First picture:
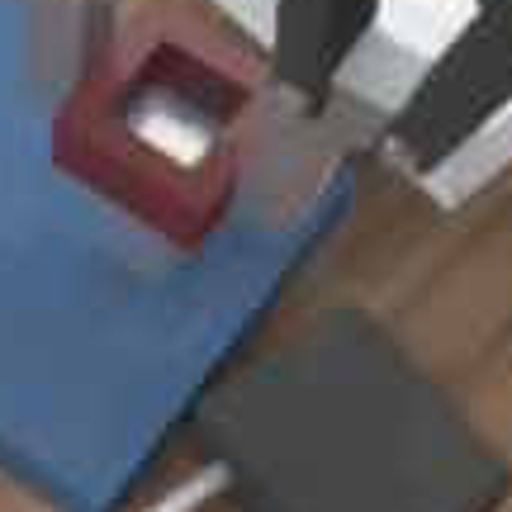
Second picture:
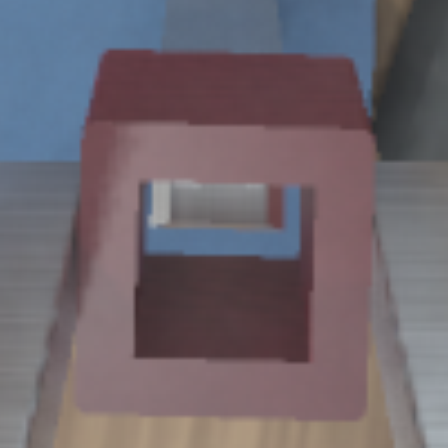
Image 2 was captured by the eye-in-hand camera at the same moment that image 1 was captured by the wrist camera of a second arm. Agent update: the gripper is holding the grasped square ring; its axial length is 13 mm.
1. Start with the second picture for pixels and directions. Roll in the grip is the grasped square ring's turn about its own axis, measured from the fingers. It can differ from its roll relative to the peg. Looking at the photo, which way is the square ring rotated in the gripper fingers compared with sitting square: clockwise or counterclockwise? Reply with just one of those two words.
clockwise

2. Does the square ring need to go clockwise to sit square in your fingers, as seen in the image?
No

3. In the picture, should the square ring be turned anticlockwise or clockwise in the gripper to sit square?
anticlockwise
